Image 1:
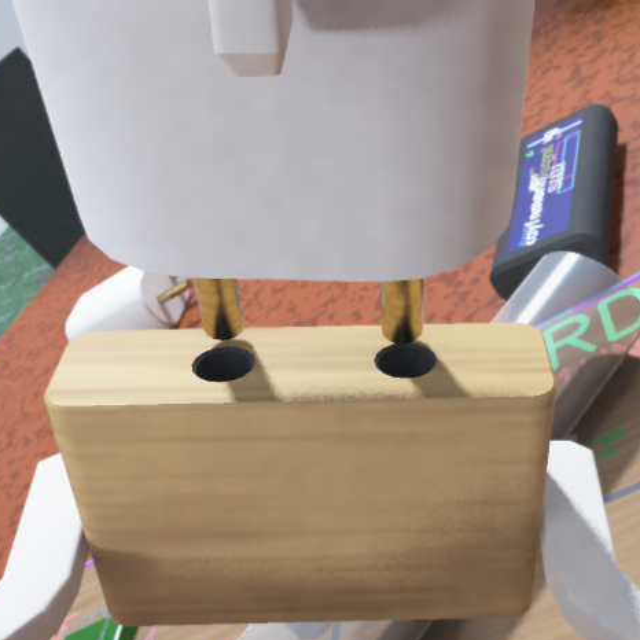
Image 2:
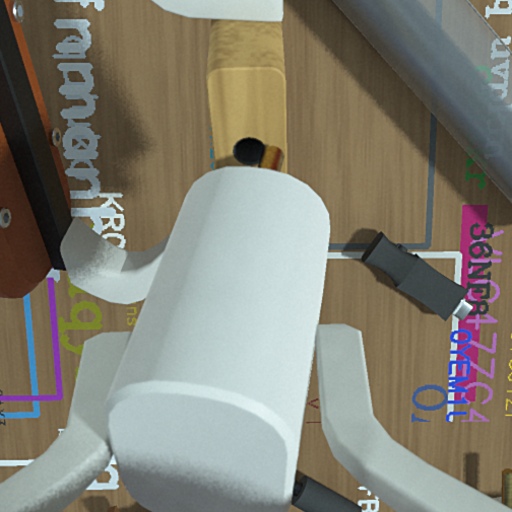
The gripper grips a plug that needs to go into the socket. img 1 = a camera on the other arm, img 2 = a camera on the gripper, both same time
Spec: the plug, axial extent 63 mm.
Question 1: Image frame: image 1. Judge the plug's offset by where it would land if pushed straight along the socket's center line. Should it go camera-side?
Yes.
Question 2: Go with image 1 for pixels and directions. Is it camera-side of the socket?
No.
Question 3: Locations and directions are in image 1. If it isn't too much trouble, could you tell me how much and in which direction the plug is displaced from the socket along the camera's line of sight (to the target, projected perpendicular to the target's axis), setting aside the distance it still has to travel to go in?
4 mm away from the camera
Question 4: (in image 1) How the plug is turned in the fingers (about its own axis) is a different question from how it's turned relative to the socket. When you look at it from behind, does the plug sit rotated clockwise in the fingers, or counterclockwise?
clockwise
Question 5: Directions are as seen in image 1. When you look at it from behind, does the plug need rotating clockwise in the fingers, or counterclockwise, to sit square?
counterclockwise
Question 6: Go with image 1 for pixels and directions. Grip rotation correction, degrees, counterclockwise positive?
+3.2°
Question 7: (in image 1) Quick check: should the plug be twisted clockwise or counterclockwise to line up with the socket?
counterclockwise
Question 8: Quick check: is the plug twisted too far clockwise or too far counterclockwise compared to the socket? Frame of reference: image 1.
clockwise
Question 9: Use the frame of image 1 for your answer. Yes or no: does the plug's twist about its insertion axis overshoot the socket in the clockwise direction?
Yes
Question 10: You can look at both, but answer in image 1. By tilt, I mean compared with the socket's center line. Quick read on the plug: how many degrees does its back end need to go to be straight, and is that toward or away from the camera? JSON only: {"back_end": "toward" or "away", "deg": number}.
{"back_end": "away", "deg": 10.5}
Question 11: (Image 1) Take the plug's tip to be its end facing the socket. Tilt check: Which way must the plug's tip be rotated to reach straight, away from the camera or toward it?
The tip must be rotated 10.5° toward the camera.
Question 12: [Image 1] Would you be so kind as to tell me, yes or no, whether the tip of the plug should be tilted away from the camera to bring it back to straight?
No
